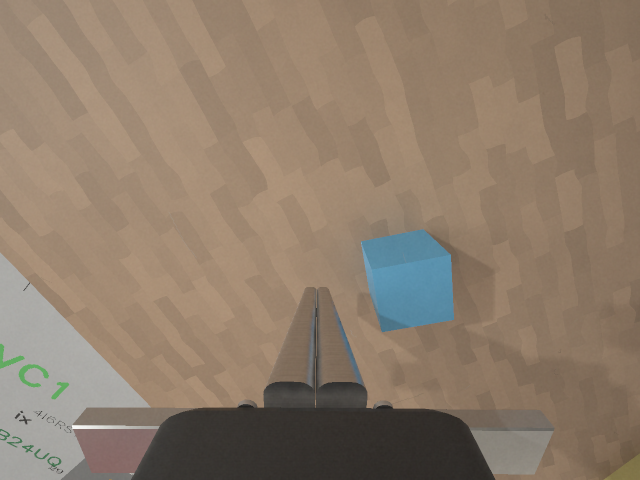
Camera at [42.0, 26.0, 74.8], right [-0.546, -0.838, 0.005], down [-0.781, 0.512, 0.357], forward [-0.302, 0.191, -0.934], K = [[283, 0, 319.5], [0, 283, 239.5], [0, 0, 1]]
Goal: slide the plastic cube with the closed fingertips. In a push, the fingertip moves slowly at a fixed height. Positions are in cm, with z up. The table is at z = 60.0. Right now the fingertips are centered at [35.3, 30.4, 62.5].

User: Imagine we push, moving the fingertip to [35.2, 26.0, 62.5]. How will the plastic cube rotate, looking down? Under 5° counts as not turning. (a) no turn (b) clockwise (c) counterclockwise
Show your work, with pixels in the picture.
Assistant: The push goes from [316, 300] to [396, 259].
In the picture, it goes mostly right.
The center of mass is at [403, 277]. Projected to the push's height, it's at [408, 284].
The push's line passes above the center of mass.
Pushing right, above the center of mass, turns it clockwise.
Answer: b
